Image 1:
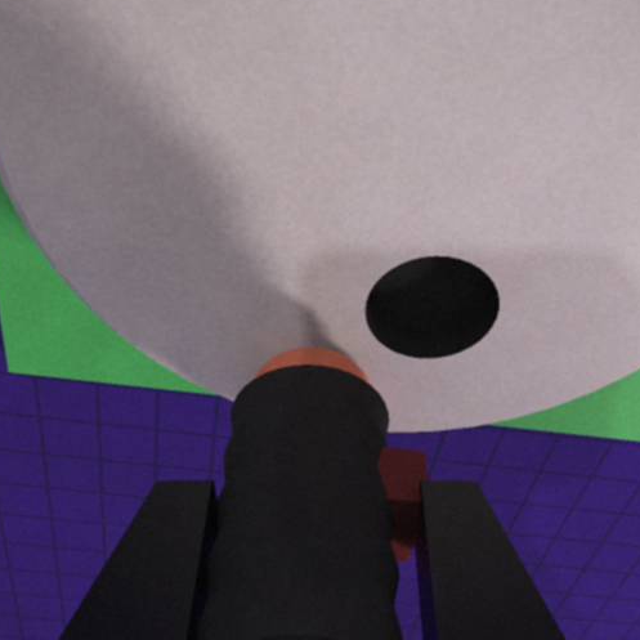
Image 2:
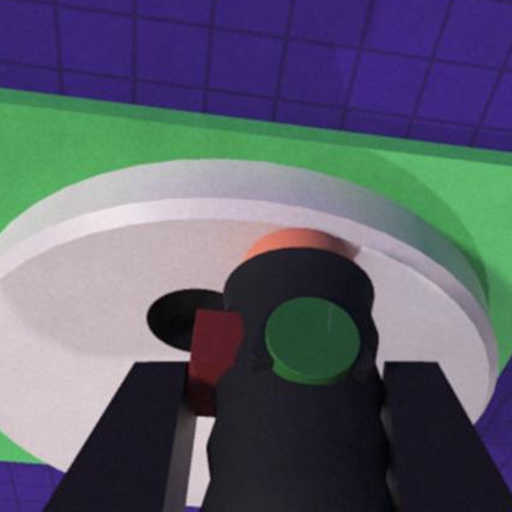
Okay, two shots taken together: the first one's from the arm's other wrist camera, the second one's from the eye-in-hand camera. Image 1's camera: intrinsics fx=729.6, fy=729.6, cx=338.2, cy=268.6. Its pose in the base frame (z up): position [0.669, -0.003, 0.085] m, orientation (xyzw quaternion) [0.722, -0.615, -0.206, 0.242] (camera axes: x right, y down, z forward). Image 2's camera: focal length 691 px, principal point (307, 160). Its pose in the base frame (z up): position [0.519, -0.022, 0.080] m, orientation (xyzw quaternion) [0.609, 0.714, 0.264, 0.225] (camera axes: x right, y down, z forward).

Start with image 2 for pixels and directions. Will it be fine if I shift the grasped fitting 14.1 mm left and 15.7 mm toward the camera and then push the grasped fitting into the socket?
No. That move goes the wrong way. Shift the grasped fitting 14.1 mm left and 15.7 mm away from the camera. Then guide it straight in.
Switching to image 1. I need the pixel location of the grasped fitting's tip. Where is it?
(311, 388)
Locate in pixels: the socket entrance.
(432, 310)
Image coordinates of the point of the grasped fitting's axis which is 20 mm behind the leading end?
(305, 513)
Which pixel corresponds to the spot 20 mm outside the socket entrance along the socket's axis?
(451, 432)
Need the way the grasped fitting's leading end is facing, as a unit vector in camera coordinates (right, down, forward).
[0.01, -0.60, 0.80]
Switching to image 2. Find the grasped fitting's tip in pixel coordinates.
(299, 265)
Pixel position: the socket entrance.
(200, 322)
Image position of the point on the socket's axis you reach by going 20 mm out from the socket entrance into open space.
(183, 444)
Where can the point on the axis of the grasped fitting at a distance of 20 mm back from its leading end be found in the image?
(298, 389)
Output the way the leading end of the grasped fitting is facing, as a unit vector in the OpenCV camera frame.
[-0.01, -0.65, 0.76]
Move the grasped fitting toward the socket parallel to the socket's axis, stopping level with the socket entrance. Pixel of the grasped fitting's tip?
(299, 264)
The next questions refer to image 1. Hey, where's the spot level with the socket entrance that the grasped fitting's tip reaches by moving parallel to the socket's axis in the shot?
(311, 387)
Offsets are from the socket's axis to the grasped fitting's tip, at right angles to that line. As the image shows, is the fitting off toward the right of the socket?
No
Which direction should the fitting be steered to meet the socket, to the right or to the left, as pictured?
It should be steered to the right.
